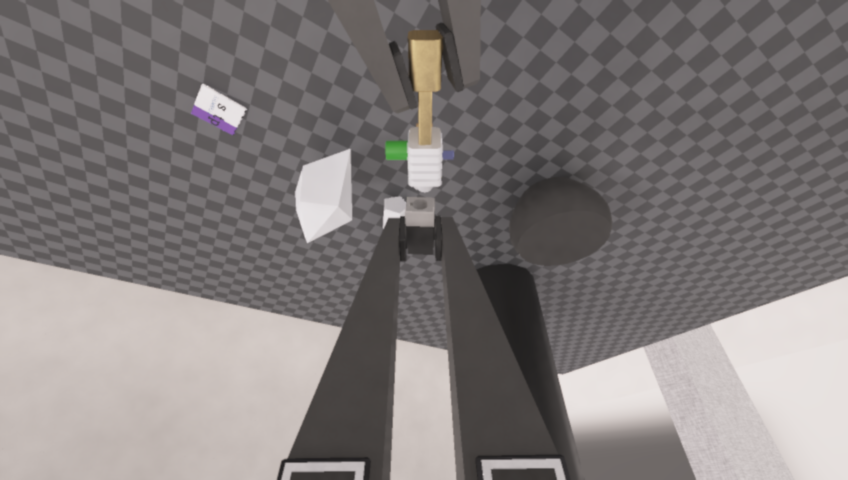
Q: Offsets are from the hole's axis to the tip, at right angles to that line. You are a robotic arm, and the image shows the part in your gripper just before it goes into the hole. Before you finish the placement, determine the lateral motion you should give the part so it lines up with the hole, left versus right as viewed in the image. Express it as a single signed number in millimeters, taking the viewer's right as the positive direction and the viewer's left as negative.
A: -1.7 mm
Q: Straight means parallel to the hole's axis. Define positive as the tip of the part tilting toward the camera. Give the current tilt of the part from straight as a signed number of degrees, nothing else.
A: 2
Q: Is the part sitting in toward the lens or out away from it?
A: in
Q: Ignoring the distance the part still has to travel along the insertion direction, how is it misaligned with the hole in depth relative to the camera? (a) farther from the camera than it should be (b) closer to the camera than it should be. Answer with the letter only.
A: b
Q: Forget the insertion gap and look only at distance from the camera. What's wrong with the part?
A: Too close to the camera.
